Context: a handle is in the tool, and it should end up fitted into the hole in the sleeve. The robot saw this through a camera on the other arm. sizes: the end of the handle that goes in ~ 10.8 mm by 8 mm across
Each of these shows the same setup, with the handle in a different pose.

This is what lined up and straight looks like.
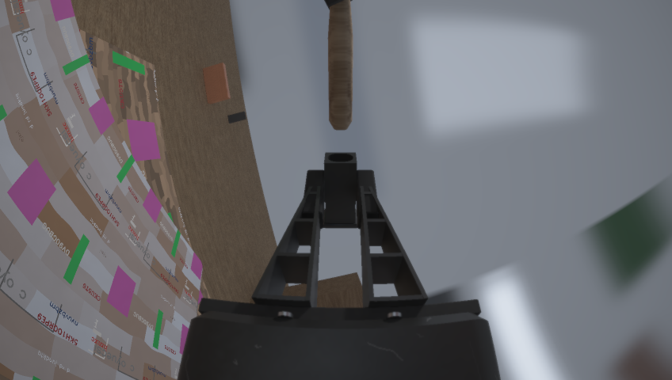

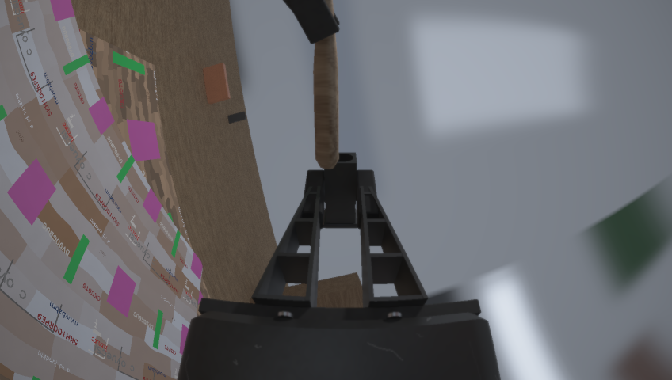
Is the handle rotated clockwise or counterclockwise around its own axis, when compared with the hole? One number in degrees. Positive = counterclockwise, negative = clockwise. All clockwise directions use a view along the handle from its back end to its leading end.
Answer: -23
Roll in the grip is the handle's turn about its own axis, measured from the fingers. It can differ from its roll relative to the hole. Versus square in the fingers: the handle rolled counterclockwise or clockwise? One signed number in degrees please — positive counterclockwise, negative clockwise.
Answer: -23
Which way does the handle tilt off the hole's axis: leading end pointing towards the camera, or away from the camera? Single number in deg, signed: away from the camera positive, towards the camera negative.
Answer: -8
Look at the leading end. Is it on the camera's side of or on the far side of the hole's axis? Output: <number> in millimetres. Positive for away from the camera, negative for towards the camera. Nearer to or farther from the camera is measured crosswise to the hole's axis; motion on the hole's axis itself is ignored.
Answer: -13
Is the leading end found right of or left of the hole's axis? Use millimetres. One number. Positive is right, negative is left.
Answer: -6
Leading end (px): [327, 167]

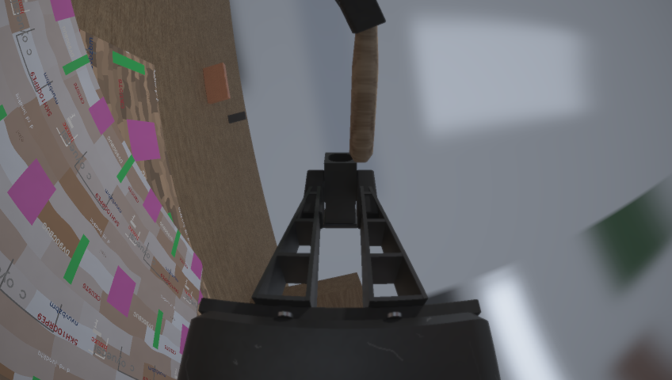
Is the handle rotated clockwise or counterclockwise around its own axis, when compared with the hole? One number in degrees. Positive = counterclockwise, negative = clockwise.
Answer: 0
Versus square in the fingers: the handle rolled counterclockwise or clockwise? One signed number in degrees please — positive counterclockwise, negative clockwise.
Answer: 0
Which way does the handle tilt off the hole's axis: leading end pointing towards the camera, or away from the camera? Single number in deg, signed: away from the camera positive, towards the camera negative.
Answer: 1
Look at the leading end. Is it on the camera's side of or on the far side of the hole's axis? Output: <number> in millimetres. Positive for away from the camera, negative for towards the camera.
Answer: -10
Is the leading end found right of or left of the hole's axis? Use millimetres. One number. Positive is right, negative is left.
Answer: 10
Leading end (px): [360, 160]

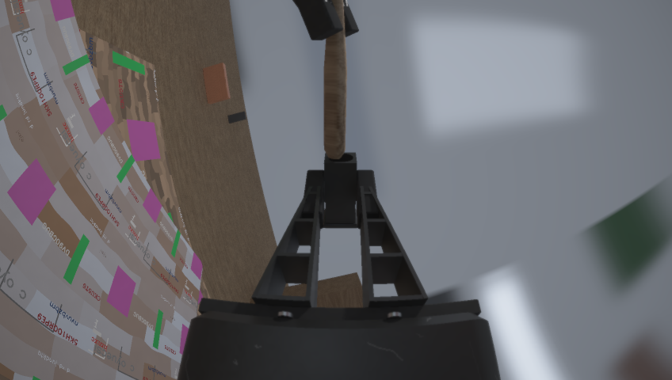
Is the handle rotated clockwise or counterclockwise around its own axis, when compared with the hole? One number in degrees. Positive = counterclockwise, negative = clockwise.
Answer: -29
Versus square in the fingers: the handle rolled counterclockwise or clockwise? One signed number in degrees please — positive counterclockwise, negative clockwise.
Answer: -1
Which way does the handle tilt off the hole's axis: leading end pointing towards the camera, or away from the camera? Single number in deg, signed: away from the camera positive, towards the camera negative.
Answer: -2
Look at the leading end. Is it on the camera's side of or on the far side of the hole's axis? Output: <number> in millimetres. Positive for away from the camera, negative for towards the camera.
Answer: 0
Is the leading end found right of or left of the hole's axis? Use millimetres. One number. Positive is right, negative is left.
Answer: -3
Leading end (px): [334, 157]
